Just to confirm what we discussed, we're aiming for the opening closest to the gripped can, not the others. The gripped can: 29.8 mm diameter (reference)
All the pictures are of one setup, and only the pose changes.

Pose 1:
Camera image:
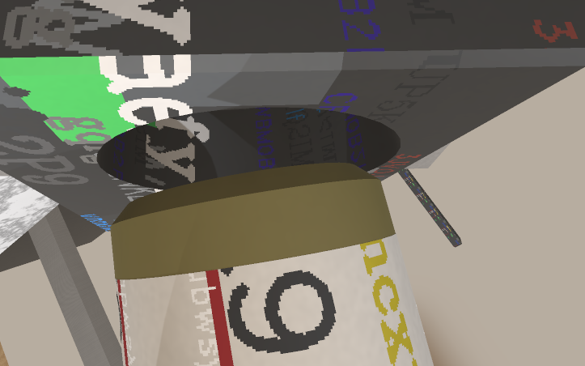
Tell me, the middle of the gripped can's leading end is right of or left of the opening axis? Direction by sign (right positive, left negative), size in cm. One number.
-0.1

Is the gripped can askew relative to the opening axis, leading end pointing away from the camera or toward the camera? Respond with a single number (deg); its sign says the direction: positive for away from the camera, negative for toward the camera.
-6

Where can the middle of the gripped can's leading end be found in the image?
(239, 189)

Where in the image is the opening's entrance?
(243, 164)

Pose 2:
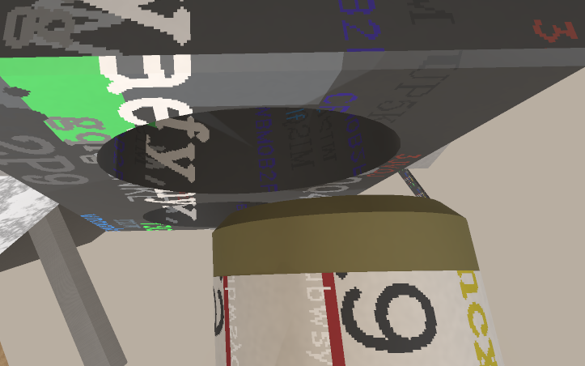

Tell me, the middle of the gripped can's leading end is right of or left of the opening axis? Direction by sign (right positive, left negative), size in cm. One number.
1.0

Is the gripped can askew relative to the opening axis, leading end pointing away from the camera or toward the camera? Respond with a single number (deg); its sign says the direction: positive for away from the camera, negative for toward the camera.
0

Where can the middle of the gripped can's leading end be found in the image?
(327, 215)

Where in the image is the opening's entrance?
(243, 164)

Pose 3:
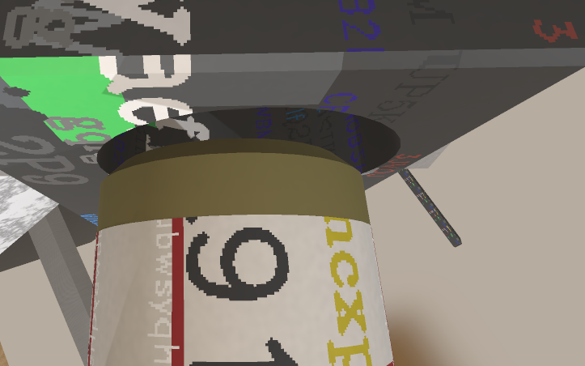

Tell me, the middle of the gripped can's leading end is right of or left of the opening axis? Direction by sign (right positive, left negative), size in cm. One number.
-0.2

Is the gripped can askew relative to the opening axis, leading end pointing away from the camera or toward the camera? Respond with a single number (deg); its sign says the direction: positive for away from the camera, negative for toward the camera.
0

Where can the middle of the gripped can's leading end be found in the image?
(227, 173)

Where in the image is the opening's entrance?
(243, 164)
